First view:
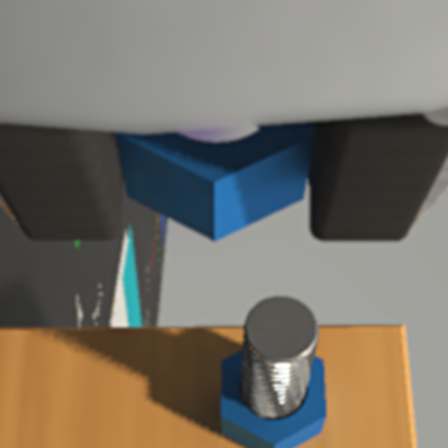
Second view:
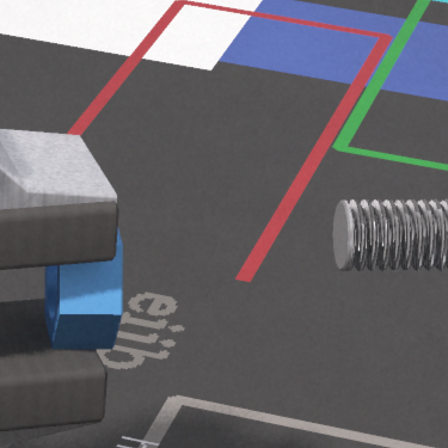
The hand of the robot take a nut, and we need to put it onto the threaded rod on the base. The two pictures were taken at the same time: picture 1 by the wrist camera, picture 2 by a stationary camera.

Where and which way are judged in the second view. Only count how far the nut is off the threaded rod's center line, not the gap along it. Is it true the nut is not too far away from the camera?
No
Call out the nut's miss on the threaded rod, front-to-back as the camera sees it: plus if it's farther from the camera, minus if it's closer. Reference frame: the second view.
+5.6 mm
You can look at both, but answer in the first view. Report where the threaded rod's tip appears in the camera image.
(281, 327)
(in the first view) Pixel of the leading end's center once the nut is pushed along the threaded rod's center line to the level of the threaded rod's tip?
(220, 312)
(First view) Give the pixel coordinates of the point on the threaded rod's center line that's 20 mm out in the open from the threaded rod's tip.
(293, 239)
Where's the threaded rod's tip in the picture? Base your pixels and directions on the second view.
(340, 235)
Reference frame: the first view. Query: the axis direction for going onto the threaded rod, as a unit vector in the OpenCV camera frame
[0.01, 0.34, 0.94]
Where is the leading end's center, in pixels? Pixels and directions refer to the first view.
(216, 158)
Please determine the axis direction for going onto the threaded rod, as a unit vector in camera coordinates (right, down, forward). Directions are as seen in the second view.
[0.99, -0.01, 0.15]
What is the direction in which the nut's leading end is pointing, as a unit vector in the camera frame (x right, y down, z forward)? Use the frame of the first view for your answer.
[0.00, 0.34, 0.94]
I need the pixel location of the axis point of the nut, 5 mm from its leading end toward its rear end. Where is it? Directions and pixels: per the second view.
(77, 280)
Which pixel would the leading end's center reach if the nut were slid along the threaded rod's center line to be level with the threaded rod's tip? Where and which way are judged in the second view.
(331, 279)
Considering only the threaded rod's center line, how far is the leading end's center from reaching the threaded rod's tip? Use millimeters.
30.1 mm
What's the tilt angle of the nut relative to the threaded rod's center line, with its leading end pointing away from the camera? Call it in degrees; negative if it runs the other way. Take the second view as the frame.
0
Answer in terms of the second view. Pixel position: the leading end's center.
(114, 281)
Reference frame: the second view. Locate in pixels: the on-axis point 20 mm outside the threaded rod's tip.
(194, 236)
